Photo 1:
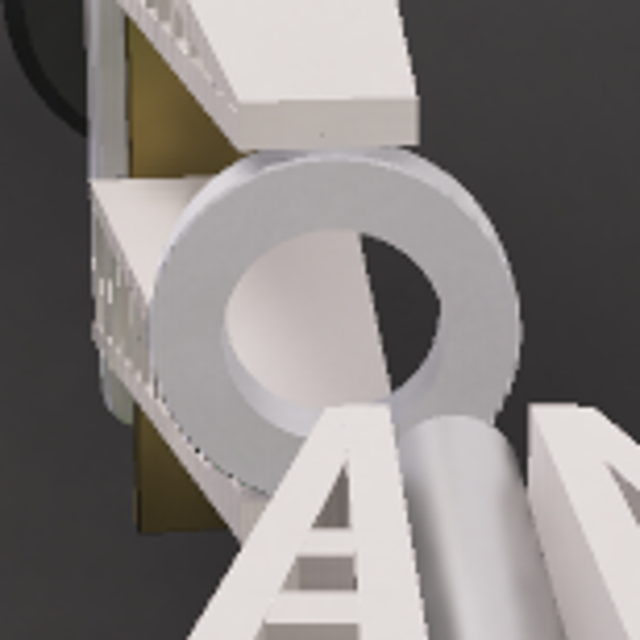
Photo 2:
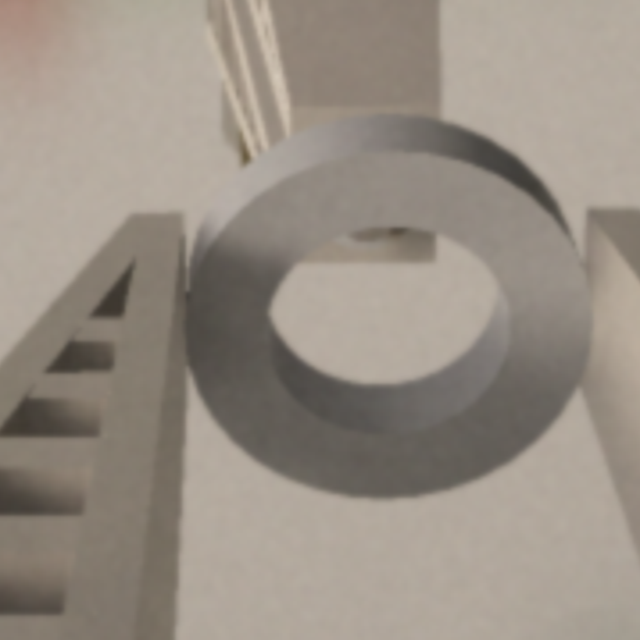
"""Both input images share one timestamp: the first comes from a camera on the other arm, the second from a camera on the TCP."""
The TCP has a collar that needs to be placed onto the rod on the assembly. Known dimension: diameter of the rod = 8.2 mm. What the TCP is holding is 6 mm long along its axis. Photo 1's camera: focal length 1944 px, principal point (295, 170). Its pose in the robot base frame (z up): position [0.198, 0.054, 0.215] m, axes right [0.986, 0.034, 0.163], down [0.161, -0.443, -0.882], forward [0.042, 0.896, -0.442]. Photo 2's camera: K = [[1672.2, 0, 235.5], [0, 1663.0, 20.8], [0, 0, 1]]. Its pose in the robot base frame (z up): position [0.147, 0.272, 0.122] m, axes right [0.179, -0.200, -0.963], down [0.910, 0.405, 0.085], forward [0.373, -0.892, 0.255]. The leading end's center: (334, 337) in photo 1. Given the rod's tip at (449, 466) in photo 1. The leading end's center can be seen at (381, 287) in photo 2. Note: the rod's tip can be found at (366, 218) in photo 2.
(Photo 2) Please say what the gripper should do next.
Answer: Move the collar 7 mm further from the camera. Then guide it straight on.
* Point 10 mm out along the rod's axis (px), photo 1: (438, 405)
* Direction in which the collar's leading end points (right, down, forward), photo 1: [0.00, 0.26, -0.97]
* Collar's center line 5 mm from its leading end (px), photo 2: (387, 326)
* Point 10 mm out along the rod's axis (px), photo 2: (375, 281)
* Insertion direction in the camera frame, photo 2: [0.00, -0.38, 0.93]
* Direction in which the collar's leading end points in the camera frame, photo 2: [0.01, -0.38, 0.93]
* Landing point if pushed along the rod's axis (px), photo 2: (360, 146)
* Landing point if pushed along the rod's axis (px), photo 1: (341, 457)
